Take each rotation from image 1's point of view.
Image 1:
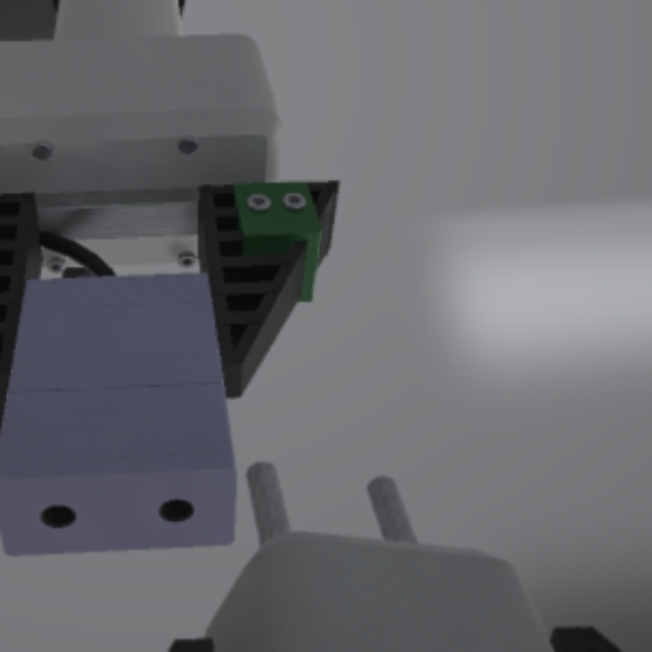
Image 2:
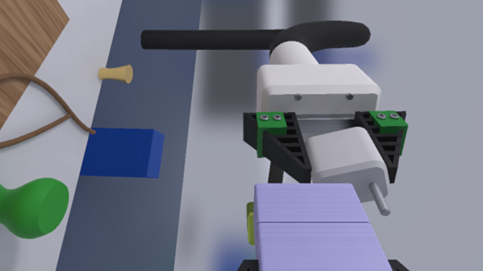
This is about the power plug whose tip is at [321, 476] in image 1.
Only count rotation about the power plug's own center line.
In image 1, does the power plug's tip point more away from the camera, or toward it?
Away
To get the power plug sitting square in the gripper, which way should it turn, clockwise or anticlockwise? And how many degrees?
Anticlockwise, 19°
